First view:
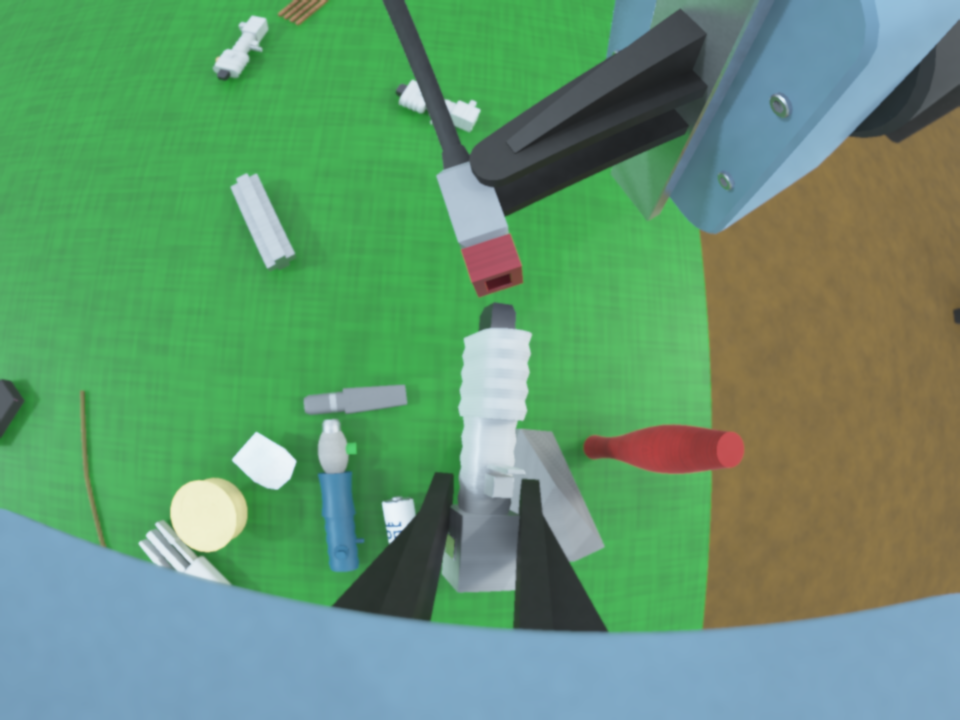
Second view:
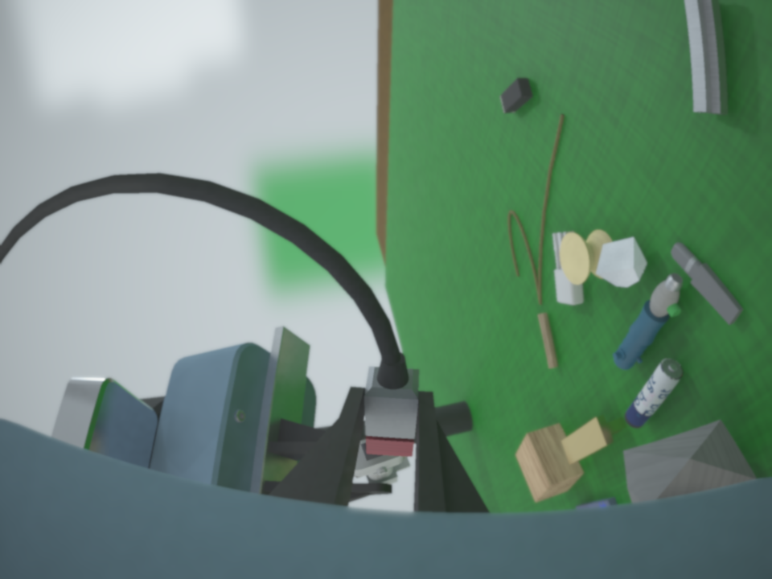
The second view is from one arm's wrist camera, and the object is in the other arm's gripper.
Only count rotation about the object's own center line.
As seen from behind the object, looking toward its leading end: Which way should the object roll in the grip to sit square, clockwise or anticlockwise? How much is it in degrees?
Anticlockwise, 22 degrees
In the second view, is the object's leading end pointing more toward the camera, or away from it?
Toward
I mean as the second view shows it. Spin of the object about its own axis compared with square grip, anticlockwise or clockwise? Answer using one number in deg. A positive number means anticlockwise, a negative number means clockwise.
22
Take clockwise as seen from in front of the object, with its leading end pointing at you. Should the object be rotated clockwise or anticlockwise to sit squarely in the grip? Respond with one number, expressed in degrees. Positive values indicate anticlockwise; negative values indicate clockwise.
-22
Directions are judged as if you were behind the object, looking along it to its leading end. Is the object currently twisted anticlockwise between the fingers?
No
